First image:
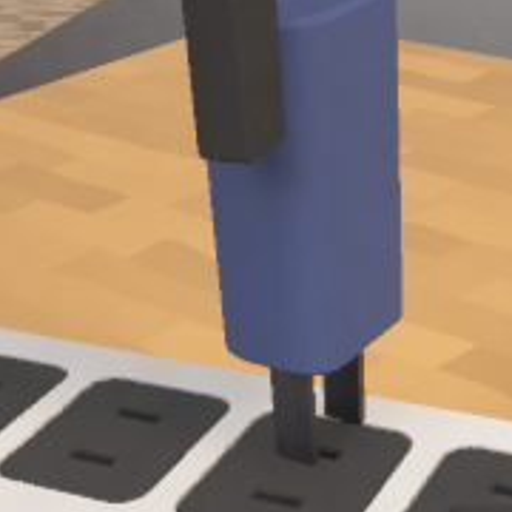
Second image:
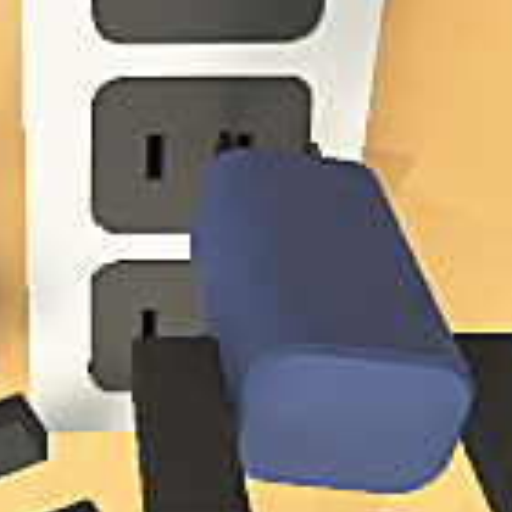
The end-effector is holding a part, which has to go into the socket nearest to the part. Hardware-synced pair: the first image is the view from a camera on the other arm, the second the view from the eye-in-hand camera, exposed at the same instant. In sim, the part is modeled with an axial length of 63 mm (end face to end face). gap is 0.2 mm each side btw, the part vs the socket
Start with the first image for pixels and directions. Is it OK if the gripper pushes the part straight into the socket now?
Not yet. Turn the part 8.0 degrees counterclockwise, as seen from its tail end. Move the part 3.9 mm left and 8.3 mm to the near side. Then guide it straight in.
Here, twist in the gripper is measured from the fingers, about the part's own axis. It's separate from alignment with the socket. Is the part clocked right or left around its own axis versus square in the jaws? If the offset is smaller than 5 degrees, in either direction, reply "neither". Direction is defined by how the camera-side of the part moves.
Left
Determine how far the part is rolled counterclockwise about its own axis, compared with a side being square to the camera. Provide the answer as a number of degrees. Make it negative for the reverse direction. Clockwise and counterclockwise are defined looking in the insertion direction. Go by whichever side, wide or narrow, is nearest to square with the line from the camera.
-34.7
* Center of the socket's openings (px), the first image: (297, 473)
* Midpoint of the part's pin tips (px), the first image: (322, 439)
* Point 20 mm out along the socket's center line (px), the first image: (287, 346)
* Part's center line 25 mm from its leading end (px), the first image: (312, 282)
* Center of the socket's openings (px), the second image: (199, 157)
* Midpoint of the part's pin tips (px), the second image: (263, 155)
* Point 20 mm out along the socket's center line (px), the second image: (215, 225)
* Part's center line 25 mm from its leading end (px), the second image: (291, 242)
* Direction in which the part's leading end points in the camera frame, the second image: [0.00, -0.55, 0.83]
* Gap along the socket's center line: 0.1 mm
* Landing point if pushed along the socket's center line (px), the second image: (263, 154)
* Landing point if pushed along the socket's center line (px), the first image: (322, 440)
